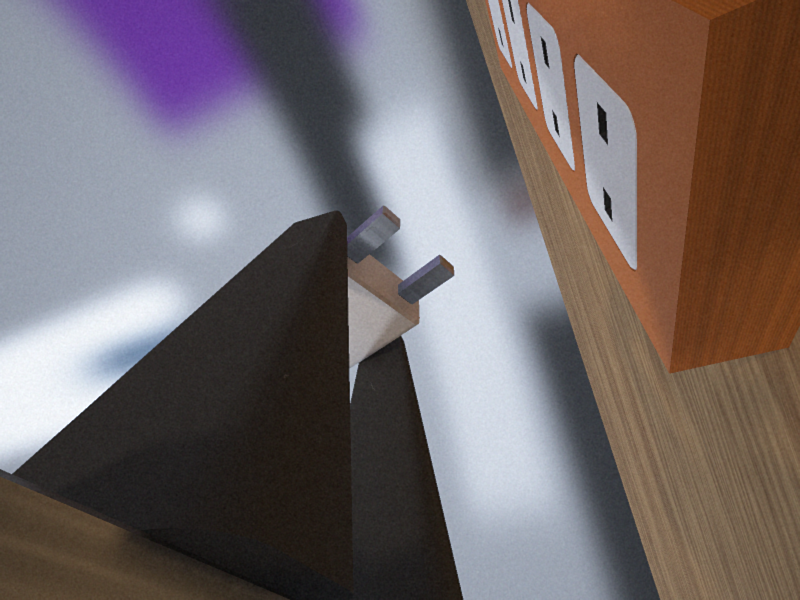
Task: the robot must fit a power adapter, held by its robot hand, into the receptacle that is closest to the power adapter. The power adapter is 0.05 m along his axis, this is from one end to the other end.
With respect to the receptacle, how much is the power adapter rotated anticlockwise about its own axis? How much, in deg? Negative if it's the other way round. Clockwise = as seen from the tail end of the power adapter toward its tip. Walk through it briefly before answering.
Across its tip, its midline runs from [384, 208] to [455, 270]
Matched to the receptacle, that would run from [384, 210] to [454, 267]
So it's rolled about 5° anticlockwise
Final answer: +5
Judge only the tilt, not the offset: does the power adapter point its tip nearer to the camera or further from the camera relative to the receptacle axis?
nearer
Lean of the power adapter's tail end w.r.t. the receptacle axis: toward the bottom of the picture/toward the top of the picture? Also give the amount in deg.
17° down
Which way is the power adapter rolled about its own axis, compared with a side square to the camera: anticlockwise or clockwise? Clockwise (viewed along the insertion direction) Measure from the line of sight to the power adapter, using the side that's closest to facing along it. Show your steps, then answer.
Across its tip, its midline runs from [384, 208] to [455, 270]
Square to the camera, that would run from [389, 198] to [453, 282]
So it's rolled about 29° clockwise
Final answer: clockwise
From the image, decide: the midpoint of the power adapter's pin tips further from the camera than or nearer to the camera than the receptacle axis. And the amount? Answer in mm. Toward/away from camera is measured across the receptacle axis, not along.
4.3 mm further
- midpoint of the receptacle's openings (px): [605, 167]
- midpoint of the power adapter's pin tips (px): [421, 241]
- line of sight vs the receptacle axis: 76°
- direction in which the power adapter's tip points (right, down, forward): [0.71, -0.50, -0.49]
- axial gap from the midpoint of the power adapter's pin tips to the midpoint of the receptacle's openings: 46.2 mm
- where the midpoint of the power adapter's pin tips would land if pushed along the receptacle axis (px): [602, 176]
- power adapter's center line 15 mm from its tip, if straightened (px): [372, 259]
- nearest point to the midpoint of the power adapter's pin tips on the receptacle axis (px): [416, 235]
